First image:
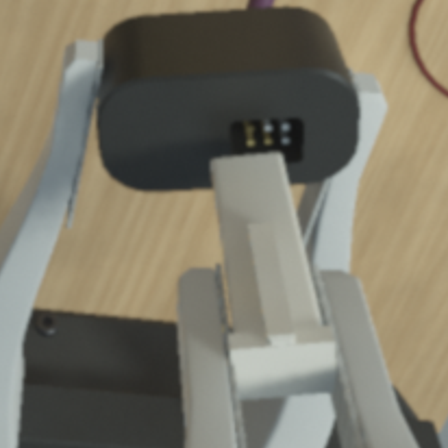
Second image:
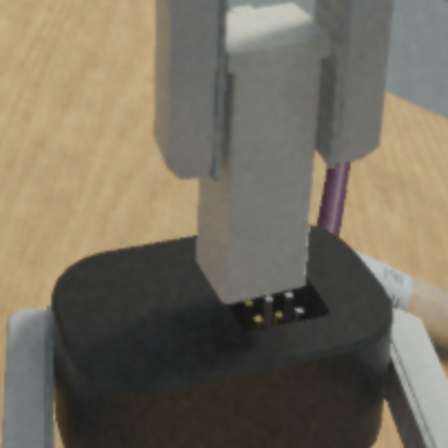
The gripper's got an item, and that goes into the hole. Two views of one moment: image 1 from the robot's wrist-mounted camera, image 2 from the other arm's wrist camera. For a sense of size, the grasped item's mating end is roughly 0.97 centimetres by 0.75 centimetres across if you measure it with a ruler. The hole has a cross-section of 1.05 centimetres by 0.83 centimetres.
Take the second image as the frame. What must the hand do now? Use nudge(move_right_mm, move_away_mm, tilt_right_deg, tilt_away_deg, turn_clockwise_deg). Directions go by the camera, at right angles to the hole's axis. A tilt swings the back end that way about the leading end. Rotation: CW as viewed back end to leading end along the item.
nudge(2.5, 2.7, 0, 0, 3)
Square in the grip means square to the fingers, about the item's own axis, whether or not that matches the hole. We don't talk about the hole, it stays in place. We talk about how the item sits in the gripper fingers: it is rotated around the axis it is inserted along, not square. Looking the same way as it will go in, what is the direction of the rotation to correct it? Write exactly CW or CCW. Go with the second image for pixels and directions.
CW
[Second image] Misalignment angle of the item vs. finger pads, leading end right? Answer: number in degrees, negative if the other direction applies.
0
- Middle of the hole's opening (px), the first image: (266, 142)
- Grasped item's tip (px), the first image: (247, 175)
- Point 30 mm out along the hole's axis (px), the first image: (308, 324)
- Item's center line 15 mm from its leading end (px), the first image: (263, 262)
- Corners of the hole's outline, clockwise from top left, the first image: (229, 121), (304, 117), (303, 162), (230, 166)
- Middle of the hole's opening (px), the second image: (271, 296)
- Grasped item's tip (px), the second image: (249, 273)
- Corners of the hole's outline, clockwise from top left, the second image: (213, 278), (297, 263), (333, 314), (243, 332)
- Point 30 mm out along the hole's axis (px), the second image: (286, 58)
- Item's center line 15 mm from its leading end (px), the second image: (255, 154)
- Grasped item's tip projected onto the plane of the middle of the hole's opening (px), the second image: (247, 310)
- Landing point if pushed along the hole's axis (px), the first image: (242, 150)
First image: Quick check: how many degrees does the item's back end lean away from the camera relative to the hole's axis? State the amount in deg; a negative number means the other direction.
0
